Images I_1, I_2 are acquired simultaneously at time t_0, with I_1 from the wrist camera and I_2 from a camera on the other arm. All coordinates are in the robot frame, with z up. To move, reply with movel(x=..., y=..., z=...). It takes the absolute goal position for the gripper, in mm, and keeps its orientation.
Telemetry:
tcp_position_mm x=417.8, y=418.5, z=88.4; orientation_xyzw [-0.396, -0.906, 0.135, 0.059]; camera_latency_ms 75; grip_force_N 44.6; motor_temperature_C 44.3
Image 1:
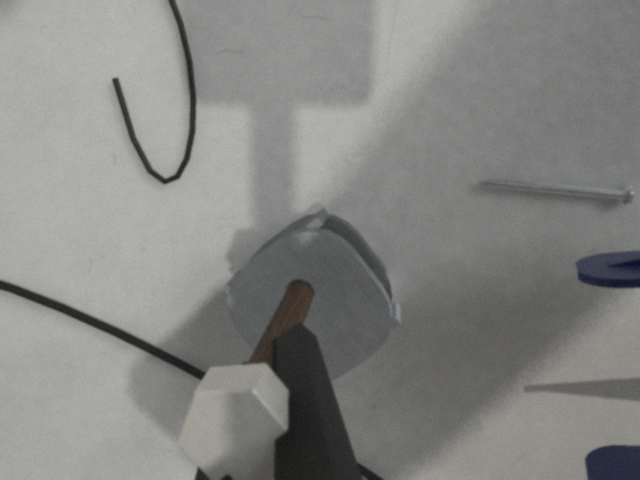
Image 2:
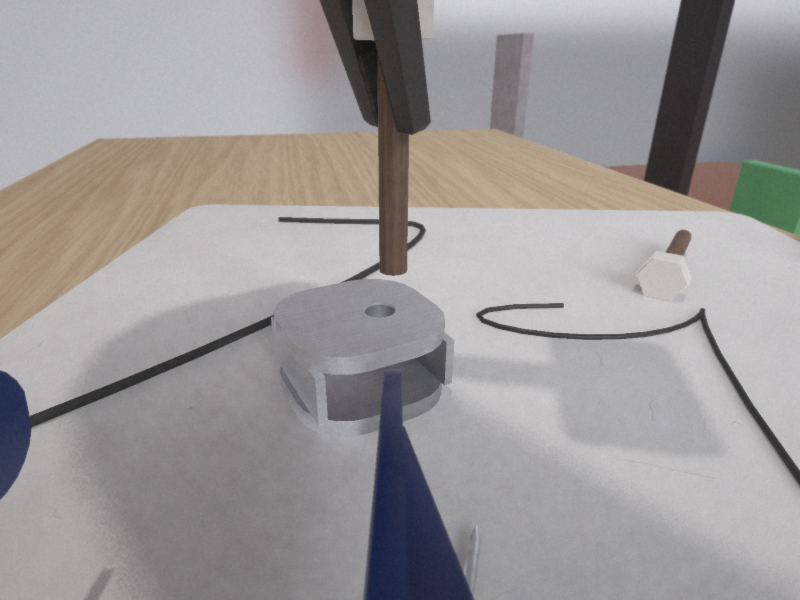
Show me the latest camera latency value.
75 ms
